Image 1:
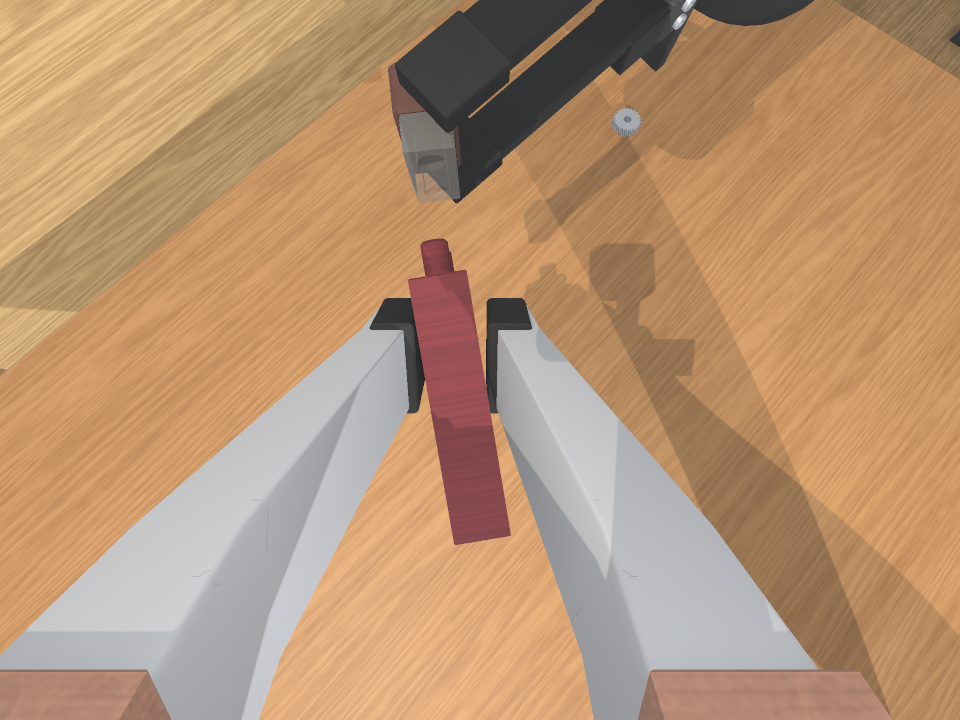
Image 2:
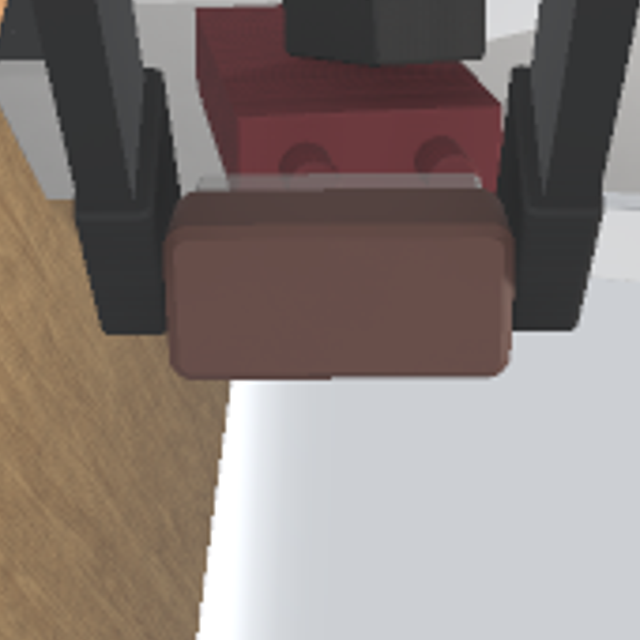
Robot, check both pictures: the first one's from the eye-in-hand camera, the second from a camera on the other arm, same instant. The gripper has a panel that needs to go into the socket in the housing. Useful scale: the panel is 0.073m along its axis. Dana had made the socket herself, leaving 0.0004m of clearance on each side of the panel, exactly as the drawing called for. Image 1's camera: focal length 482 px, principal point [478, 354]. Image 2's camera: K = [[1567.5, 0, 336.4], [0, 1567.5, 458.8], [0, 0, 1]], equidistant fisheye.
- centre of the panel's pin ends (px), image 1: [436, 247]
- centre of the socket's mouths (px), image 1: [434, 178]
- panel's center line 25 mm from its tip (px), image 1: [452, 339]
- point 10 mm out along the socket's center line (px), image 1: [438, 212]
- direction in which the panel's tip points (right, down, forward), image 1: [-0.17, -0.98, -0.06]
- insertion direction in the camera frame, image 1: [-0.12, -0.99, 0.10]
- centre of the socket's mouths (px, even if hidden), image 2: [338, 230]
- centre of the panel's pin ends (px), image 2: [386, 184]
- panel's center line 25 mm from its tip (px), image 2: [350, 126]
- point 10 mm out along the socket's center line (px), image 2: [338, 203]
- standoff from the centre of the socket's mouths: 22.1 mm
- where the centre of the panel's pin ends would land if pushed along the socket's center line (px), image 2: [392, 240]
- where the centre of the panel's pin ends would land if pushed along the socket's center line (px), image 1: [427, 168]
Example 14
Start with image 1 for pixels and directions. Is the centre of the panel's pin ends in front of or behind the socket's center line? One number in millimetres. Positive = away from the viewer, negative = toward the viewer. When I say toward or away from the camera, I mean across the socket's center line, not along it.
-5.9
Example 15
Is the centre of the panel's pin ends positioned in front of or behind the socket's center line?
in front
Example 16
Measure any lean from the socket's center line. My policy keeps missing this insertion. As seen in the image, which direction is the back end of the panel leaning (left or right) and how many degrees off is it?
Right, 3 degrees
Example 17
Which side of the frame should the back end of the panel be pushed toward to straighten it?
Left
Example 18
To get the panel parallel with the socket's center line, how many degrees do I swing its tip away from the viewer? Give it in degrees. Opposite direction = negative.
9
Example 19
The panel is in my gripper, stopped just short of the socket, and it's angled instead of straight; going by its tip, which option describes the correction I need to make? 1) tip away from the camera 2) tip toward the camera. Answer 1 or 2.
1
